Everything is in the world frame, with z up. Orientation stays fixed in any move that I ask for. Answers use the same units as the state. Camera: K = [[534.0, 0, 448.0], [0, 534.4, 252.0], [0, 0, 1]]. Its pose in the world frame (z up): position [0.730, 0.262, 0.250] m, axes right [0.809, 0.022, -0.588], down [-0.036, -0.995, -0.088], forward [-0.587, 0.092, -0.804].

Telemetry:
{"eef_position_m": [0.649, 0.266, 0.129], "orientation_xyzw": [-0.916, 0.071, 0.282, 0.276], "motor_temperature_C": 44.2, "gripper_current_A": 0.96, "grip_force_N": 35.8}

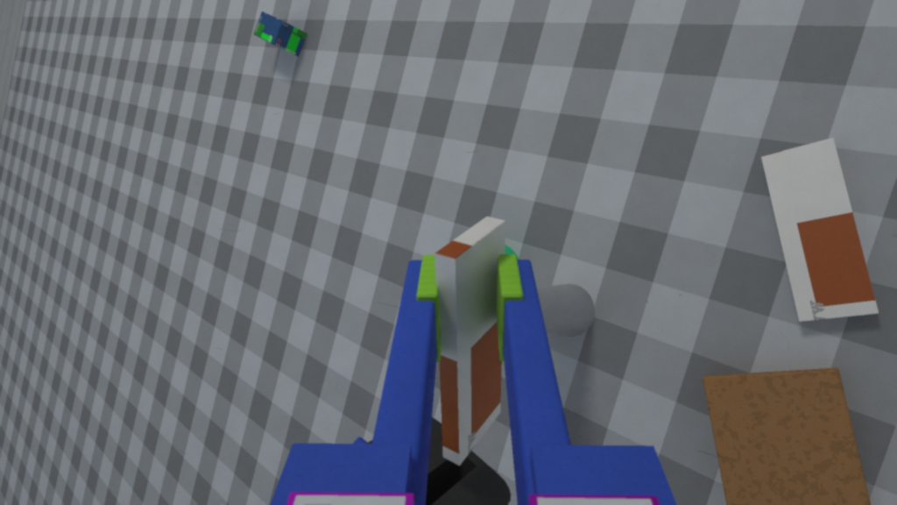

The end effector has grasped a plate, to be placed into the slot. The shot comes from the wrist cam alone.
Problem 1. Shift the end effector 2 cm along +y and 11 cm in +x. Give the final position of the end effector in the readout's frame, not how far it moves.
[0.759, 0.286, 0.129]
